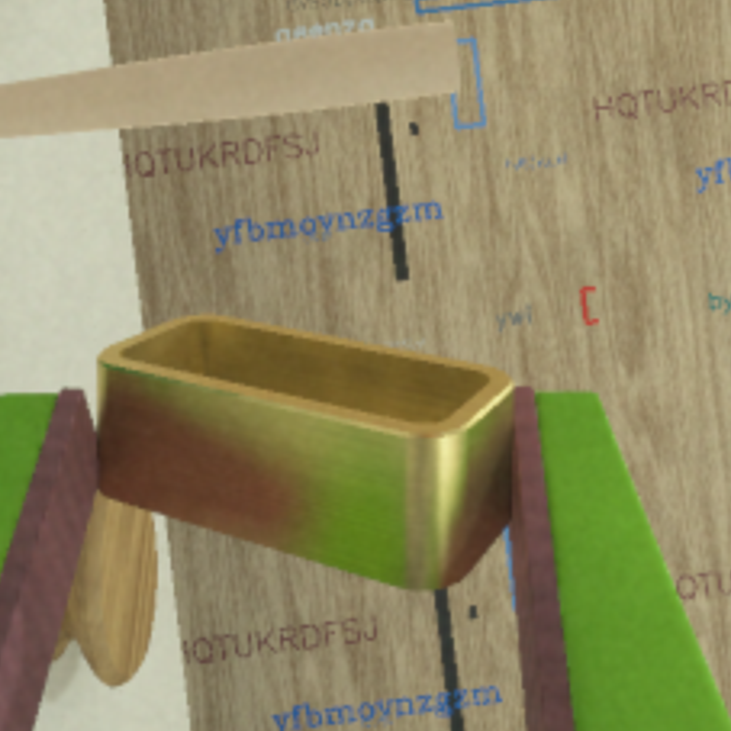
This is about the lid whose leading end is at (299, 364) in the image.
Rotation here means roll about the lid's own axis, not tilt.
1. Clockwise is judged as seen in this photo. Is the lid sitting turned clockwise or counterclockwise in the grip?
clockwise
